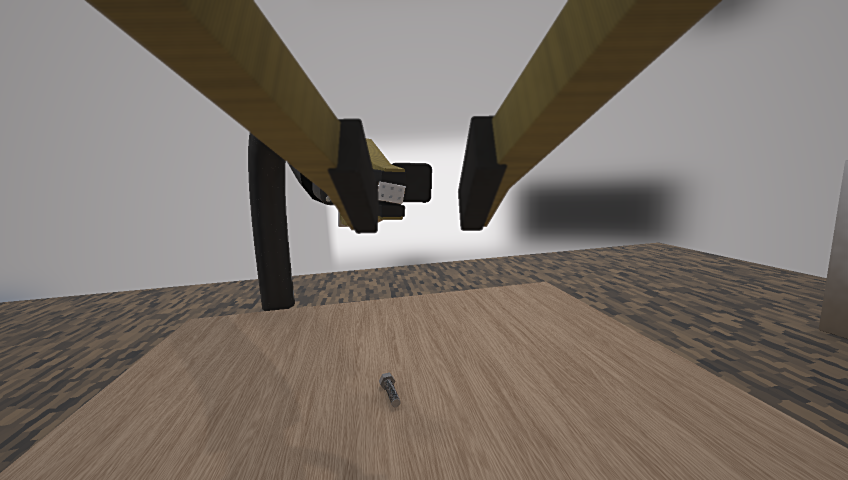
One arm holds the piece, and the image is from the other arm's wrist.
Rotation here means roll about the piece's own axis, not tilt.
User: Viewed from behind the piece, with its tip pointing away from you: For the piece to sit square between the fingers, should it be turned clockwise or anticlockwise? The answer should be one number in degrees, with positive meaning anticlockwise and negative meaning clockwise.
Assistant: -8
